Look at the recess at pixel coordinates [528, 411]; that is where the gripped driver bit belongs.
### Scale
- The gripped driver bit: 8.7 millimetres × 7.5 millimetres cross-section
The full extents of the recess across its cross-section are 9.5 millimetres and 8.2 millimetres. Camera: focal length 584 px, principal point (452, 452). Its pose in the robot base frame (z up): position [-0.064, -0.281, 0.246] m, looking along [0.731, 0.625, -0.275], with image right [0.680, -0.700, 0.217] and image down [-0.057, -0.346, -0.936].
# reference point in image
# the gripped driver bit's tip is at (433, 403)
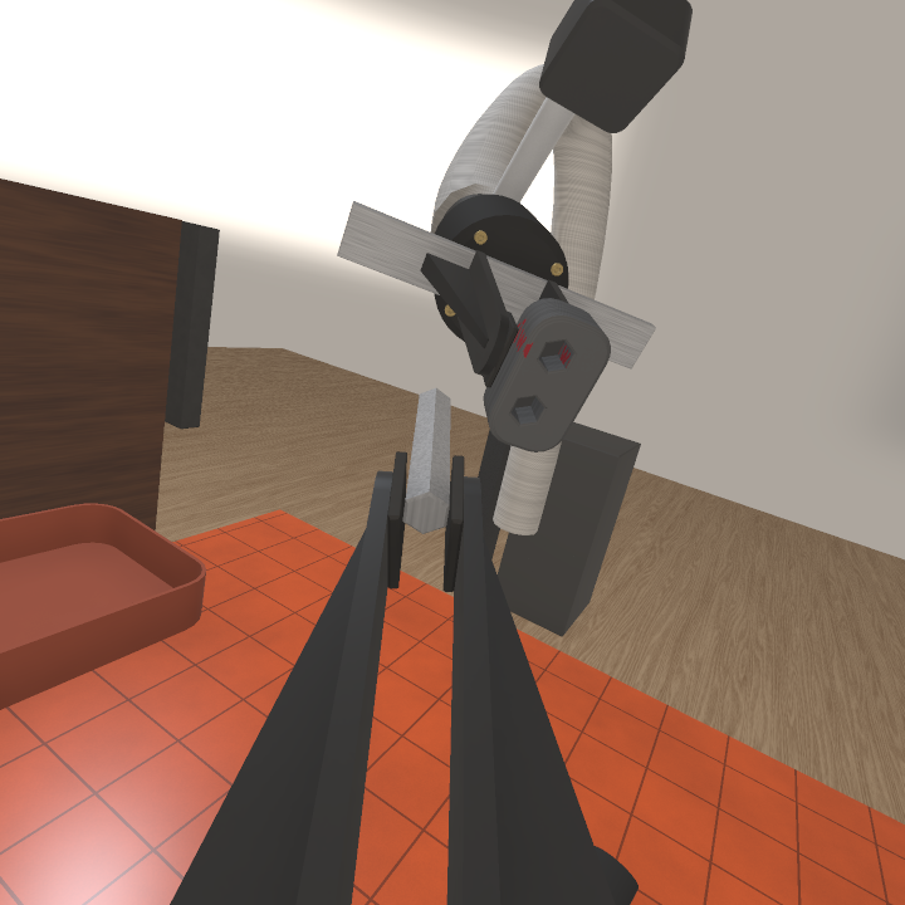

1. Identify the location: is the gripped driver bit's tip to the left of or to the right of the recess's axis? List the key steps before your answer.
Tip at (433, 403), recess at (528, 411)
Gap along the axis ≈ 16.3 mm
Pushed straight in, it lands at (431, 375)
Its miss has a component of 85.6 px to the left
Scale that way ≈ 3.65 px/mm
Offset = 85.6 / 3.65 = 23.5 mm
Final answer: Left
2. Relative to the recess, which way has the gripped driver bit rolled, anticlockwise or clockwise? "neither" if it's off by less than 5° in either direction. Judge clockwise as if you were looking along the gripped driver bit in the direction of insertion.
Anticlockwise
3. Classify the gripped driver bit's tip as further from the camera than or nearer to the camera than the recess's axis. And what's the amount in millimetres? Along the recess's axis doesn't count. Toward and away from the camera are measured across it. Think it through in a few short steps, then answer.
Tip at (433, 403), recess at (528, 411)
Gap along the axis ≈ 16.3 mm
Pushed straight in, it lands at (431, 375)
Its miss has a component of 57.4 px nearer to the camera
Scale that way ≈ 3.25 px/mm
Offset = 57.4 / 3.25 = 17.7 mm
Final answer: Nearer, 17.7 mm
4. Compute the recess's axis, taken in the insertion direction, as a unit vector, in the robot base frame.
[0.60, 0.76, 0.25]
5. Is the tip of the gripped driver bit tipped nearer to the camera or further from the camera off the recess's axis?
Further
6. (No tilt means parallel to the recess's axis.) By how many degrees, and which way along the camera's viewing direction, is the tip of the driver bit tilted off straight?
6° away from the camera
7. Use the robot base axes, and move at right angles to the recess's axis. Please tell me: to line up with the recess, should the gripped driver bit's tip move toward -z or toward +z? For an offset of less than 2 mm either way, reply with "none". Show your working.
Move to the right ≈ 23.5 mm, along [0.62, -0.65, 0.44]
Move further from the camera ≈ 17.7 mm, along [0.50, -0.11, -0.86]
z: 23.5 × 0.44 + 17.7 × -0.86 = -4.9 mm
Final answer: -z
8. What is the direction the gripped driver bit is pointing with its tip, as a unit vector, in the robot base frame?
[0.68, 0.71, 0.18]
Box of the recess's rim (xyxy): [512, 397, 543, 425]
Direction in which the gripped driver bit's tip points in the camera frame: [0.00, -0.45, 0.89]
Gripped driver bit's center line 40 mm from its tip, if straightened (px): (441, 502)
